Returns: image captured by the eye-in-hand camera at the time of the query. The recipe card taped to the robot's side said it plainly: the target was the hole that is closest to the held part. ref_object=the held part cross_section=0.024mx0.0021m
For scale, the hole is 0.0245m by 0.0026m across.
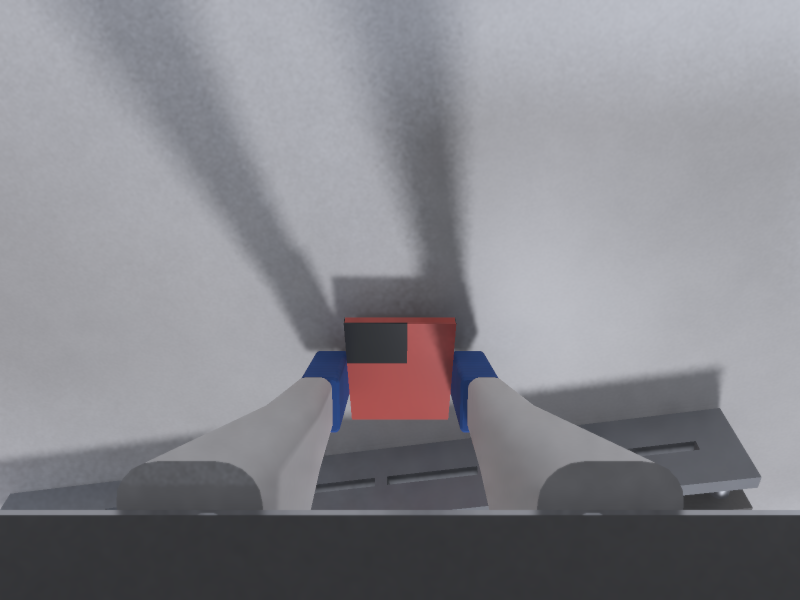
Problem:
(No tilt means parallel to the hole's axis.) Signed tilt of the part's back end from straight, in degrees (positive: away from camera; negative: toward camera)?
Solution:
-3°
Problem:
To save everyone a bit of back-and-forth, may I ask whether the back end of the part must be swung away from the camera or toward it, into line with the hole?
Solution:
Away
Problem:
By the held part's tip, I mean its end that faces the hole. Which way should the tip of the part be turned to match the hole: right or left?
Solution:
Right
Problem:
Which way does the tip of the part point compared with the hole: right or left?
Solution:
Left
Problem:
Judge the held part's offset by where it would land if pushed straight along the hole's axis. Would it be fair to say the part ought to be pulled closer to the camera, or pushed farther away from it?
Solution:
pulled
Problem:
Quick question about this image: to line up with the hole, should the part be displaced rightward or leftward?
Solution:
It should be displaced rightward.
